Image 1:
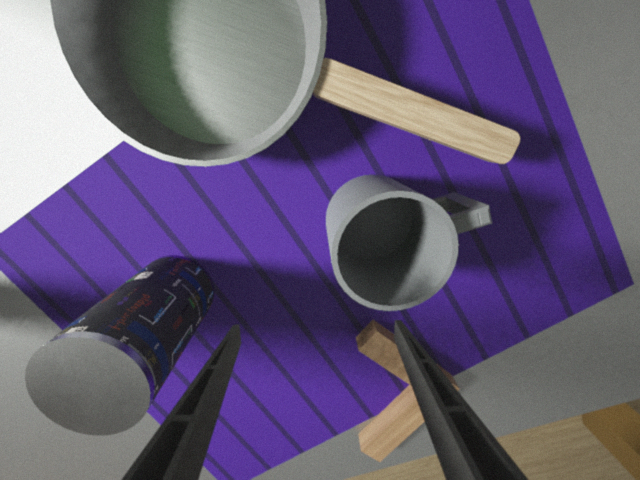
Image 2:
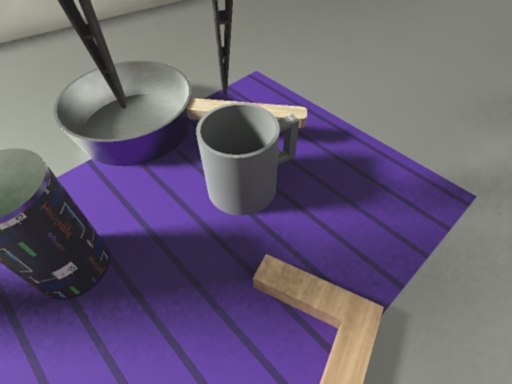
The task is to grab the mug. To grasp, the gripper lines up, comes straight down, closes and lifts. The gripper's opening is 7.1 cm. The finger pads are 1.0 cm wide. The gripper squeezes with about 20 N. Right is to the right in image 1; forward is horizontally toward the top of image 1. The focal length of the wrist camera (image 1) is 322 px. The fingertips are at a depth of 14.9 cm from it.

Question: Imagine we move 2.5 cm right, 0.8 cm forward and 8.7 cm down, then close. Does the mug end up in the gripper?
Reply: Yes

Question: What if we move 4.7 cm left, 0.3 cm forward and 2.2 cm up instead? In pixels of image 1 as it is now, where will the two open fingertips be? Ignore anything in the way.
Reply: (105, 361) and (289, 356)

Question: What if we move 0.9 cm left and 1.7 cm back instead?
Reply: (224, 364) and (374, 360)

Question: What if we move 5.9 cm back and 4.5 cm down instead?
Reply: (262, 371) and (371, 368)

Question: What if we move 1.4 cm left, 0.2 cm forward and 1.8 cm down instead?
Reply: (220, 311) and (359, 307)
